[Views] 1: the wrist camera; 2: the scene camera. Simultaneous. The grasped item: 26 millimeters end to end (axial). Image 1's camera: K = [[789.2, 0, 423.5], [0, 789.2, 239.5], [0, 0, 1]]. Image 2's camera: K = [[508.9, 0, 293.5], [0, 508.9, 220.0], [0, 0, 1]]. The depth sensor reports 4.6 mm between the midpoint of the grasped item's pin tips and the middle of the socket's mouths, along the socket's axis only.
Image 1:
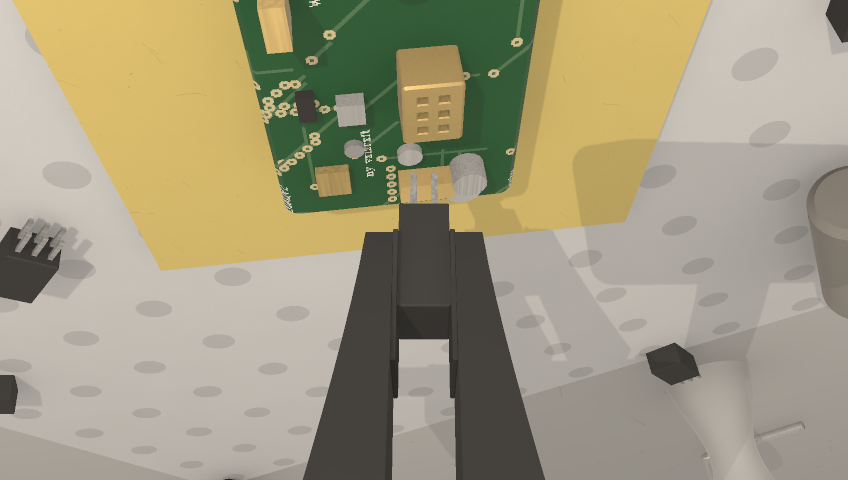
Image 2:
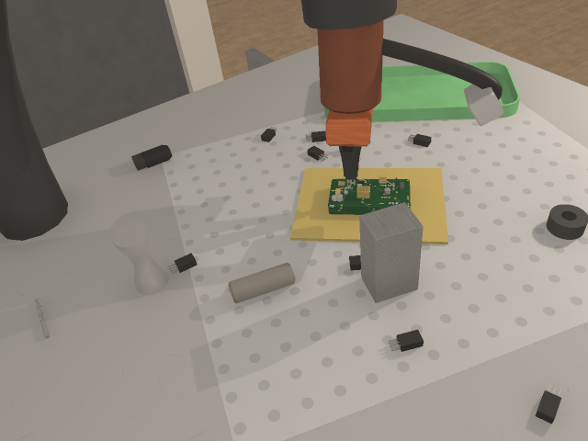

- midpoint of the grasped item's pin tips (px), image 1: (424, 187)
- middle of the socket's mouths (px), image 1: (433, 115)
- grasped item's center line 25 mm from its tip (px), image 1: (424, 315)
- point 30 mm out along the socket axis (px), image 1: (461, 274)
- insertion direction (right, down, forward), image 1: [-0.12, -0.84, 0.54]
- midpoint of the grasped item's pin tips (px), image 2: (351, 184)
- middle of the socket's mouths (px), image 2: (363, 188)
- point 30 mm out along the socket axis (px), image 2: (362, 165)
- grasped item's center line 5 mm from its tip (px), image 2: (351, 180)
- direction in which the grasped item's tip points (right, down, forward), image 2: [0.07, 0.81, 0.58]
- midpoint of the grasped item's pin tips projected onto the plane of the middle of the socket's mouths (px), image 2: (351, 187)
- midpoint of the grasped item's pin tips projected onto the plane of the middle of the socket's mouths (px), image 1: (420, 166)
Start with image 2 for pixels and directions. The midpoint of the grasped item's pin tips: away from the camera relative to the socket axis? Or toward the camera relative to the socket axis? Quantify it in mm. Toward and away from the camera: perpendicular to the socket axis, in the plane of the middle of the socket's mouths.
away, 3.1 mm
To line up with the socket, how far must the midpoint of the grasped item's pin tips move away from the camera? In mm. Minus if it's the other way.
-3.1
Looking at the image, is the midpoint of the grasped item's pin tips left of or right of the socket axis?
left
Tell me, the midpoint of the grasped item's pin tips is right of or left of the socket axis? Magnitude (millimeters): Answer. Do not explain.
left, 12.7 mm
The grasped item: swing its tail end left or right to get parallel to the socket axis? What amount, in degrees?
left, 2°
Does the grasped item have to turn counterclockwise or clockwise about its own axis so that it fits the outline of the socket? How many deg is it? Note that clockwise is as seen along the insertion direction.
0°
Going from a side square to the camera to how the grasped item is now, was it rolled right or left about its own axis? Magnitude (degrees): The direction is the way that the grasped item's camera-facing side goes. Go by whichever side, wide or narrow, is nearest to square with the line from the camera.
Hard to tell from this view: somewhere between 41° left and 7° right. A closer look or another angle would help.
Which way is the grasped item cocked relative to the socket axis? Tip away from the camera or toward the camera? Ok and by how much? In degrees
toward, 7°
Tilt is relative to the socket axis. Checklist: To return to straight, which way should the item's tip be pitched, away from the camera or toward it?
The tip should be pitched 7° away from the camera.
